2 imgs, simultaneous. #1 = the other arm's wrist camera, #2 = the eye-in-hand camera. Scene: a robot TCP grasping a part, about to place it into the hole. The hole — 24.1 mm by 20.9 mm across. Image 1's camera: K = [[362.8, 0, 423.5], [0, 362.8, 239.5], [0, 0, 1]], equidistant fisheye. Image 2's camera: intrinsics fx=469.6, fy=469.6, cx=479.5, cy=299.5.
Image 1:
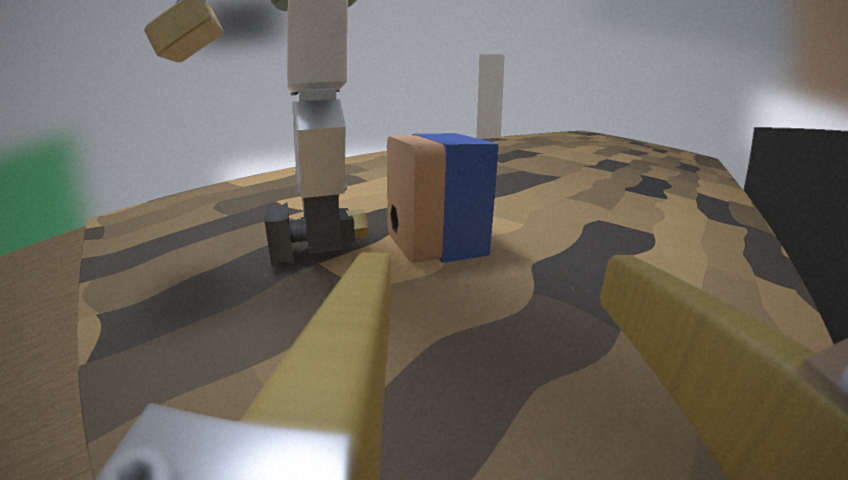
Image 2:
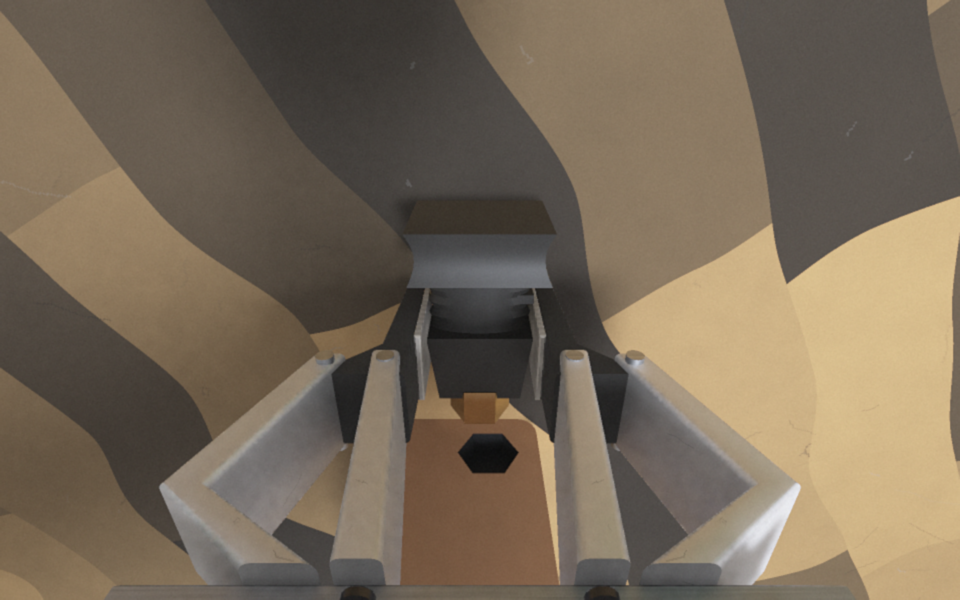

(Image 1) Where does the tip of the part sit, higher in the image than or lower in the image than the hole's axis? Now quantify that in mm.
0.3 mm lower

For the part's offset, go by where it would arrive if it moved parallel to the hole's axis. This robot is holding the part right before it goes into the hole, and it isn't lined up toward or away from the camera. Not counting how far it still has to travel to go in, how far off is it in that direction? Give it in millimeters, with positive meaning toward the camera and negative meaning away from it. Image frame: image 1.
+3.4 mm

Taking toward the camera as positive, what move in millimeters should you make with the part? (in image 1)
-3.4 mm

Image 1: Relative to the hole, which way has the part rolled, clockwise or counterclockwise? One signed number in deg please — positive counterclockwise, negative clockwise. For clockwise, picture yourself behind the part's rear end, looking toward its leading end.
0
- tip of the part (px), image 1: (365, 222)
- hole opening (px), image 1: (394, 219)
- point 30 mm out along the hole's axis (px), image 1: (356, 223)
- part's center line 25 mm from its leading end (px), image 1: (332, 226)
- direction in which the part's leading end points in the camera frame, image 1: [0.94, -0.12, 0.33]
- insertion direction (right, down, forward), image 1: [0.94, -0.12, 0.33]
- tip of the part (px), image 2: (479, 407)
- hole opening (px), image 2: (488, 452)
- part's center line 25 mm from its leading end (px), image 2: (479, 350)
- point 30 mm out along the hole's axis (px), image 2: (488, 391)
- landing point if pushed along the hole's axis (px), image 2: (479, 454)
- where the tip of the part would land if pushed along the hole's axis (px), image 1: (395, 219)
